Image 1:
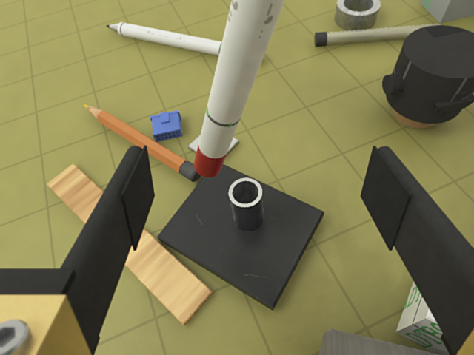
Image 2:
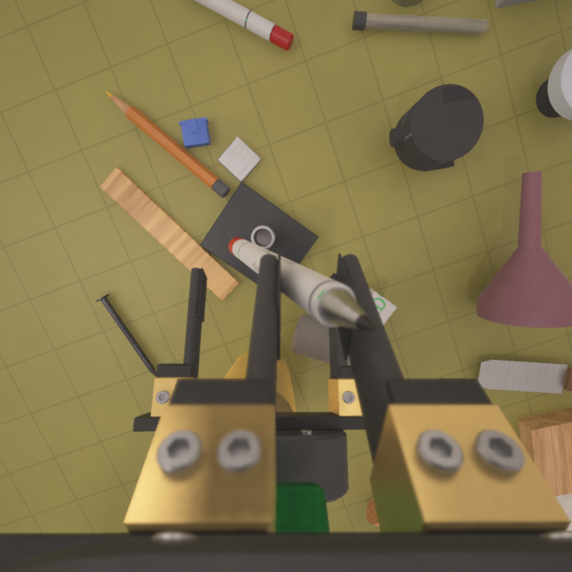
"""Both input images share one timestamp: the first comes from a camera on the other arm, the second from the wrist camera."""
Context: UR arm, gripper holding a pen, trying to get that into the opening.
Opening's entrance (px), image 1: [245, 192]
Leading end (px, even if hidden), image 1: [207, 166]
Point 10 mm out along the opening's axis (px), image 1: [243, 180]
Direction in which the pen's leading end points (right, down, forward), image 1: [-0.23, 0.48, 0.84]
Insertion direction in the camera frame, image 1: [0.09, 0.54, 0.84]
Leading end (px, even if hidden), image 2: [237, 246]
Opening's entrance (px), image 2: [262, 237]
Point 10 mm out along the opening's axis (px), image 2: [261, 237]
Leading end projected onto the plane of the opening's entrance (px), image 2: [243, 244]
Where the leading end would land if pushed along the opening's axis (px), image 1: [217, 202]
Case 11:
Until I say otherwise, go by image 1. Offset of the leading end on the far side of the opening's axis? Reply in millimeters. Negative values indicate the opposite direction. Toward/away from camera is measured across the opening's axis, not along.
-2.6
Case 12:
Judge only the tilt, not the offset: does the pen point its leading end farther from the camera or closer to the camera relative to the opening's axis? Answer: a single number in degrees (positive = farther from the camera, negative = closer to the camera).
6
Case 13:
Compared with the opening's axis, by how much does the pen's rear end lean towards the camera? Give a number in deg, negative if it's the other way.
6
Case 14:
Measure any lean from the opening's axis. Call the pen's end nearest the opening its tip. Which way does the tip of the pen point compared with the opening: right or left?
Left
